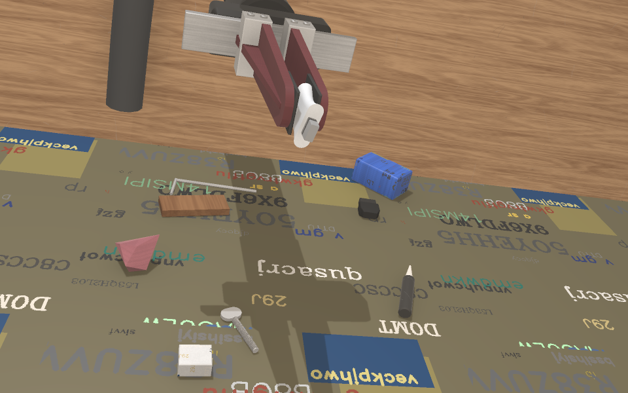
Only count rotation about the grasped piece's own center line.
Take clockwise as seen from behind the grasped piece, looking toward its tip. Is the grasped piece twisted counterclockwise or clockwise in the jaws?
Counterclockwise
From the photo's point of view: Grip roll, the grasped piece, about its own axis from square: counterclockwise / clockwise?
Clockwise
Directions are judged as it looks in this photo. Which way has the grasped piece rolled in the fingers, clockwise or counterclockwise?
Clockwise
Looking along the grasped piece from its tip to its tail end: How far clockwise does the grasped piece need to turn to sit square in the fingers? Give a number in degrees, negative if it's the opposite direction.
-12
